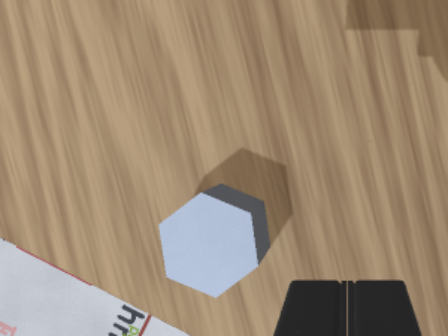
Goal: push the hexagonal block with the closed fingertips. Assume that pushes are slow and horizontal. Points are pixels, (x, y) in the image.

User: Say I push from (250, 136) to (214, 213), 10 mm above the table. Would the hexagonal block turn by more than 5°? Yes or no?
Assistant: Yes
